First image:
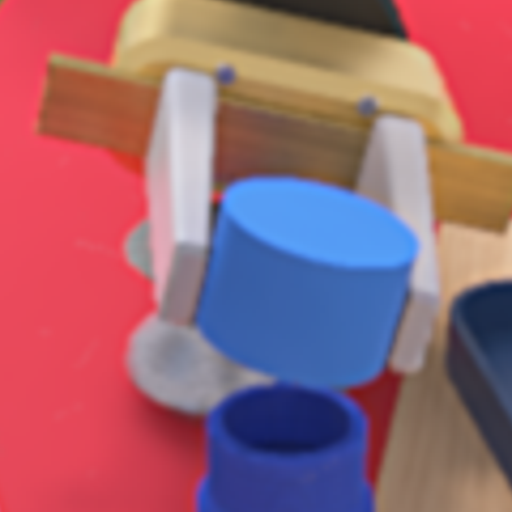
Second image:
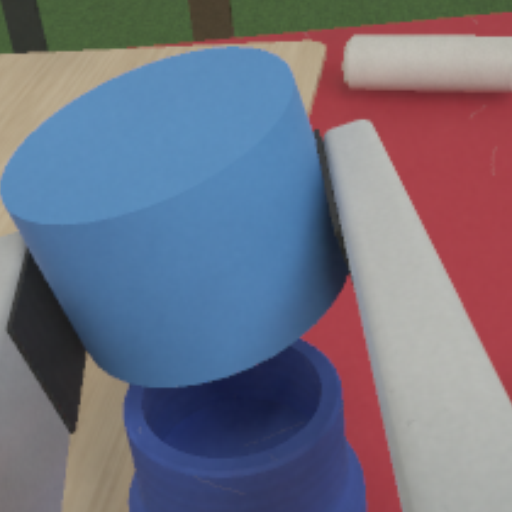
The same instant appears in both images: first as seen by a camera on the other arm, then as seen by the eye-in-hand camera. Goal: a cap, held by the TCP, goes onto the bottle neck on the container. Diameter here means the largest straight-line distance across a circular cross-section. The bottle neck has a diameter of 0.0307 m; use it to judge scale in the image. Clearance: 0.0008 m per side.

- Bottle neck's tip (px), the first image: [287, 419]
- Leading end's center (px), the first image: [289, 337]
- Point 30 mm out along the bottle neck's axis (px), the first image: [290, 279]
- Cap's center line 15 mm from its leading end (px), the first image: [309, 266]
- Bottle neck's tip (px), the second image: [230, 392]
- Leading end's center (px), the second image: [214, 286]
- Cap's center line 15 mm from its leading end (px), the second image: [172, 193]
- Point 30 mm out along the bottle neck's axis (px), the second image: [202, 208]
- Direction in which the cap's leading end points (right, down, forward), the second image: [0.35, 0.76, 0.54]
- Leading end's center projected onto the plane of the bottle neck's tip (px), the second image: [230, 391]
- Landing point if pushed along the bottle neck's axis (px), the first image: [287, 419]
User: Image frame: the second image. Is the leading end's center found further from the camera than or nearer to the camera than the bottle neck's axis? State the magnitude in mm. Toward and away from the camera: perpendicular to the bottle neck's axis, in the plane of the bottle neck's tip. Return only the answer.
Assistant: 0.2 mm further
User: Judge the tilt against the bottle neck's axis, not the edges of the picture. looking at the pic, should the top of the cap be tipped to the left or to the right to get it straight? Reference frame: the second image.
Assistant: right
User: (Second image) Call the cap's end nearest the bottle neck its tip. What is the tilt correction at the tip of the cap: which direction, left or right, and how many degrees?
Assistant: Left, 13°
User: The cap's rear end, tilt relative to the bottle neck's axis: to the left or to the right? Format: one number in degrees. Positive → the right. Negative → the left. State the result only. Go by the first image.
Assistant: 13
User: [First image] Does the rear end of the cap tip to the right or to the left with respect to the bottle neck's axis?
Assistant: Right
